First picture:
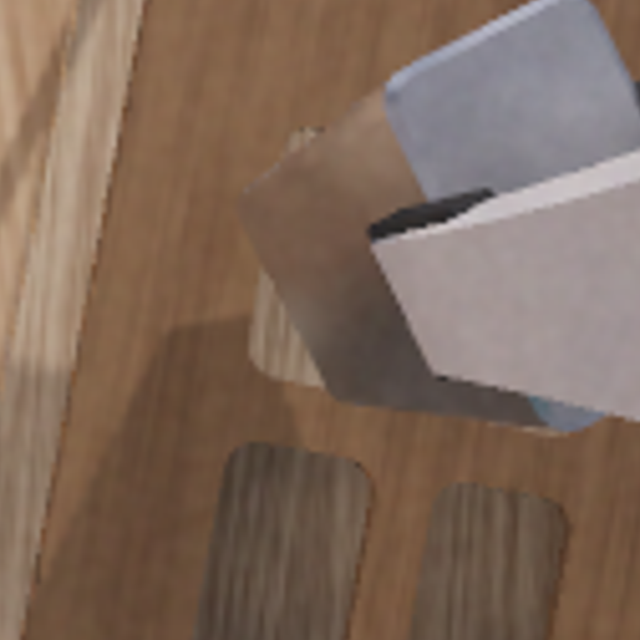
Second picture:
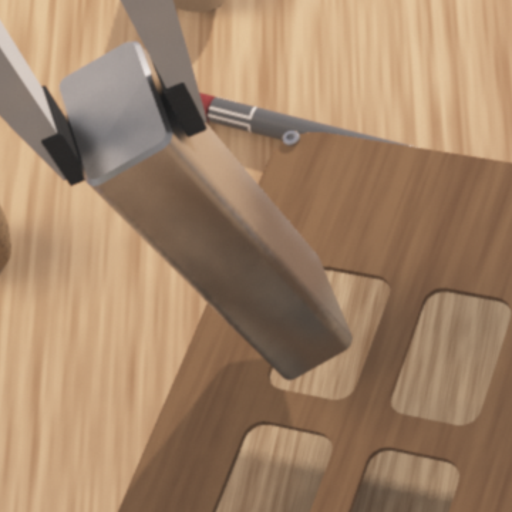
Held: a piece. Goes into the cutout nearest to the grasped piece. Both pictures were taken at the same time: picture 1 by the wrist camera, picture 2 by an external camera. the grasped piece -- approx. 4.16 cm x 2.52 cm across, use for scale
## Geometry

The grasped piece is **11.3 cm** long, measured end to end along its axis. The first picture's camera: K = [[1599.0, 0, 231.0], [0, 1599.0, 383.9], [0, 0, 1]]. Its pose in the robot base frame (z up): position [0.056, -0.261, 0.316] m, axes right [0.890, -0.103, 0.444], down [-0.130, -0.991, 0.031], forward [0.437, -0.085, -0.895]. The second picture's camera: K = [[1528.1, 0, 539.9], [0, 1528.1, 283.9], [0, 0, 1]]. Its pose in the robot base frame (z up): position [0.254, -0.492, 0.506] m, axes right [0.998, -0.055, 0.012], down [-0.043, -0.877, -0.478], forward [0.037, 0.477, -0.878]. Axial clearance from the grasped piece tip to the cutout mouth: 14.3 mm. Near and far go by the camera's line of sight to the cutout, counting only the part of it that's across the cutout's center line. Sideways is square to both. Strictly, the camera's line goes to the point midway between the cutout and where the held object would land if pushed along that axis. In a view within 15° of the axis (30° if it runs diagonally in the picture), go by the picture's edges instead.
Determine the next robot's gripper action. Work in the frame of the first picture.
Tilt the piece's back end 11 deg farther from the camera, pivoting on its tip. Roll it 39 deg clockwise, as seen from its back end. Shift the piece 1.8 mm up in the image and 5.5 mm farther from the camera. Then slide it straight in.
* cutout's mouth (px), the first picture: (341, 262)
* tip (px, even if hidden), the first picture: (346, 271)
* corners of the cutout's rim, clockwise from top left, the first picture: (288, 118), (436, 157), (392, 402), (241, 371)
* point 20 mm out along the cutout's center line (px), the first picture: (386, 254)
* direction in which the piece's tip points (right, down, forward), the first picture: [-0.13, -0.01, 0.99]
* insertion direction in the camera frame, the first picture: [-0.32, -0.01, 0.95]
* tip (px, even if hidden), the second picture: (302, 317)
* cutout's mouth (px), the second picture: (329, 331)
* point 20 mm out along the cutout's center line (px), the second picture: (314, 300)
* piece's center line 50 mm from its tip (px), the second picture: (227, 235)
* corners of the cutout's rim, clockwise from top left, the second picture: (310, 263), (395, 278), (349, 403), (262, 385)
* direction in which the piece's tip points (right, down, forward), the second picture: [0.31, 0.49, 0.82]
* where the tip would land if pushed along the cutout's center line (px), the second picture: (313, 338)
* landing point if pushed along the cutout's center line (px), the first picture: (315, 276)
